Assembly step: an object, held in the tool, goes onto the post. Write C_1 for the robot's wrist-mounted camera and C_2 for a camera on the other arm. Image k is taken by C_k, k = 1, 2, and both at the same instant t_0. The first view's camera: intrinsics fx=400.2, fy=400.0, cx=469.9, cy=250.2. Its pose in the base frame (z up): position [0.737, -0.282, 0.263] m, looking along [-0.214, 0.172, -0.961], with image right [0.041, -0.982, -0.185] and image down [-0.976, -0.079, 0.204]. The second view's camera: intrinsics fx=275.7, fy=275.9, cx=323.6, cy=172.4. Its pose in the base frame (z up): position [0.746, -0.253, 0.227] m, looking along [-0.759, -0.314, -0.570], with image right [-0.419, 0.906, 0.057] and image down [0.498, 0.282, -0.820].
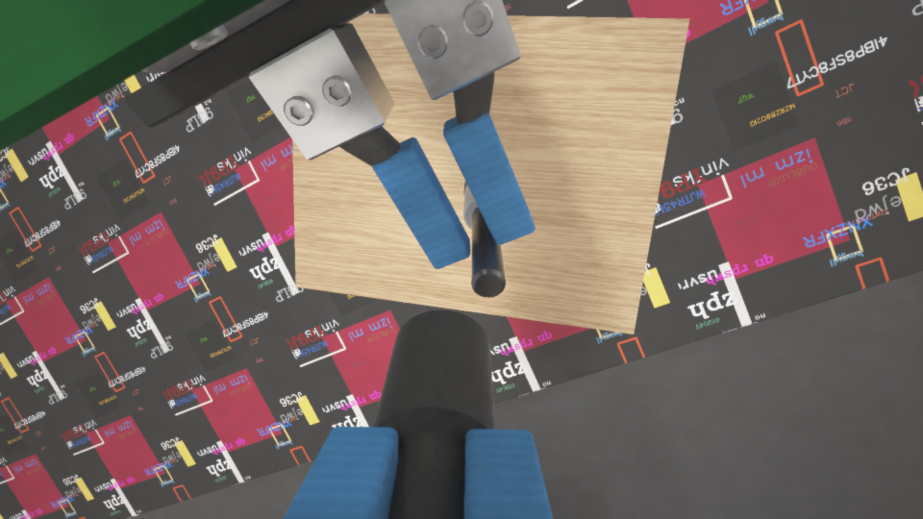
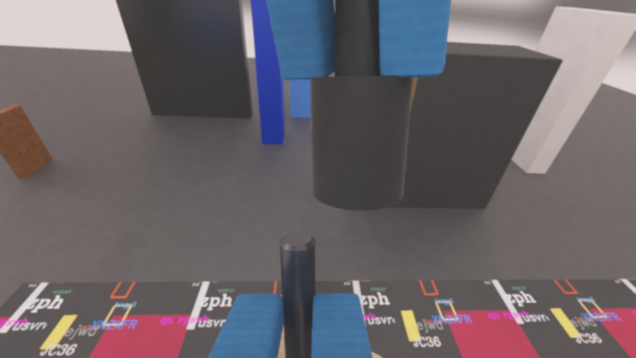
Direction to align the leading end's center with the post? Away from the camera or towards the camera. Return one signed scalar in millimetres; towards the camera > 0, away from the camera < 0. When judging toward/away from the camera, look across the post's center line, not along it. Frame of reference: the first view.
10.1
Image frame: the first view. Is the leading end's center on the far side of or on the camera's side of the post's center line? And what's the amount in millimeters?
Far side, 10.1 mm
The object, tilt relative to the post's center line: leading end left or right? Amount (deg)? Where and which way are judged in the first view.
0 deg
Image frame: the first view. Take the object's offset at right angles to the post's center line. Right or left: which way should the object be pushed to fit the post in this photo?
It should be pushed to the right.
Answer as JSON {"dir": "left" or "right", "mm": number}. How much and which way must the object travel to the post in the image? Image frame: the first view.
{"dir": "right", "mm": 9.0}
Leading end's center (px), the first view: (442, 348)
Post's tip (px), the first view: (488, 285)
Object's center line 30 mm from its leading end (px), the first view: (428, 498)
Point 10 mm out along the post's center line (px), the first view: (490, 315)
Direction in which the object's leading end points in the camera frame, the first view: [0.00, -0.46, 0.89]
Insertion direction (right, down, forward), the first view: [0.01, -0.47, 0.88]
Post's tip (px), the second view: (297, 238)
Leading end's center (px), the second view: (356, 192)
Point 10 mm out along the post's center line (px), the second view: (296, 191)
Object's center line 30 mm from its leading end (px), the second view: (361, 38)
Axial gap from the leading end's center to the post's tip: 8.0 mm
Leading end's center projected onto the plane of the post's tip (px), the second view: (355, 226)
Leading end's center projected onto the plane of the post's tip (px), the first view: (445, 323)
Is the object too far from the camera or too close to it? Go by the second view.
Too far from the camera, by 5.5 mm.
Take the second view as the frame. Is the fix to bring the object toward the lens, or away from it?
Toward the lens, 5.5 mm.
